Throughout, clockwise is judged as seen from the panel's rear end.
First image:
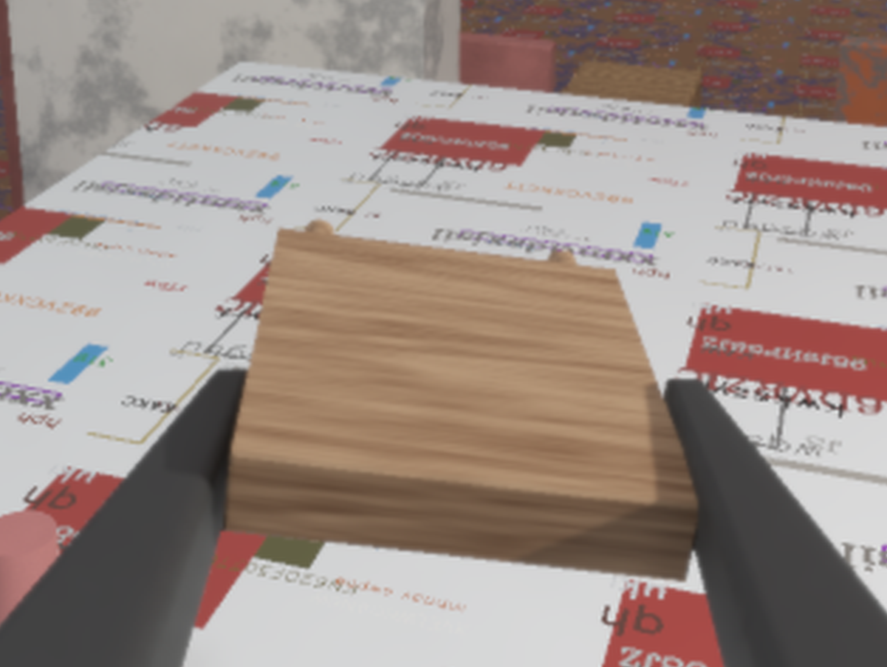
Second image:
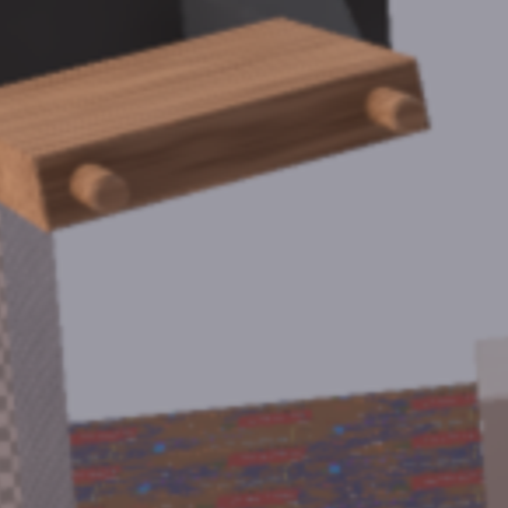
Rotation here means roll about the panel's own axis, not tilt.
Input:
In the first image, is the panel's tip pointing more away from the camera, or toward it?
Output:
away
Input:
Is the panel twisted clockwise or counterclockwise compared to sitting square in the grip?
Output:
clockwise
